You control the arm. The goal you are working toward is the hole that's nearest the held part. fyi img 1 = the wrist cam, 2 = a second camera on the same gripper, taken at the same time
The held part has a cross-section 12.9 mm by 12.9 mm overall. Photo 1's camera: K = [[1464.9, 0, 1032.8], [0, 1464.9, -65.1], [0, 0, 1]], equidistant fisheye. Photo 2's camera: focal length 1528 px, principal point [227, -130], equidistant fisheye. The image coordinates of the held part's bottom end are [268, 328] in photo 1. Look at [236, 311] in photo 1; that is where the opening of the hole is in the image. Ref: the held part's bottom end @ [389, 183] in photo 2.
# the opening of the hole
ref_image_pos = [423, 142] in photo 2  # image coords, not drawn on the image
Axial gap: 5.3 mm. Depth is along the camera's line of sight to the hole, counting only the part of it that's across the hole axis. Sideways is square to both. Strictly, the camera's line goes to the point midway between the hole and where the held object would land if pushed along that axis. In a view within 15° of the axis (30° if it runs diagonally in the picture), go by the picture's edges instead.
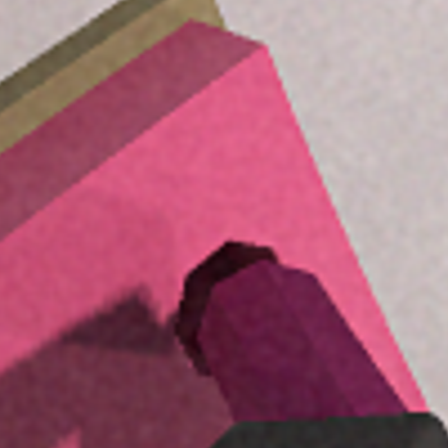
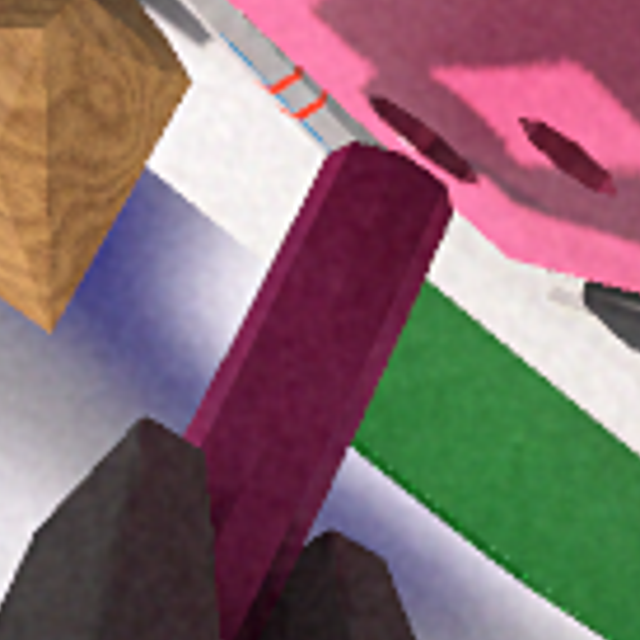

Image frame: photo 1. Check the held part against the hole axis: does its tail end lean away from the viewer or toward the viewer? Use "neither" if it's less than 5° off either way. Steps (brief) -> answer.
Tip at [268, 328]
10 mm back along its center line: [294, 375]
If it were straight, that would be at [332, 363]
The difference has a component of 23.7 px toward the viewer
At about 8.41 px/mm, that's 23.7 / 8.41 = 2.8 mm
Its tail end leans asin(2.8 / 10) = 16° that way, so its tip points away from the viewer
So: Toward

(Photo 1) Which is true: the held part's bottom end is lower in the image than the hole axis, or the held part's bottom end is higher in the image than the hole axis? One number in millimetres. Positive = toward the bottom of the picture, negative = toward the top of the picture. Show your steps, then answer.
Tip at [268, 328], hole at [236, 311]
Gap along the axis ≈ 5.3 mm
Pushed straight in, it lands at [236, 311]
Its miss has a component of 0.6 px toward the top of the picture
Scale that way ≈ 10.29 px/mm
Offset = 0.6 / 10.29 = 0.1 mm
So: -0.1

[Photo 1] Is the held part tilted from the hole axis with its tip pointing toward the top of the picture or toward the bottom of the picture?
Up
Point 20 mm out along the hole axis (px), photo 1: [365, 381]
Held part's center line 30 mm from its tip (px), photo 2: [262, 451]
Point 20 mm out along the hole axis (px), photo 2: [293, 298]
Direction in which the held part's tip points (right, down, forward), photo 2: [0.43, -0.70, 0.57]
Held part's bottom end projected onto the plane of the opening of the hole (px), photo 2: [423, 142]
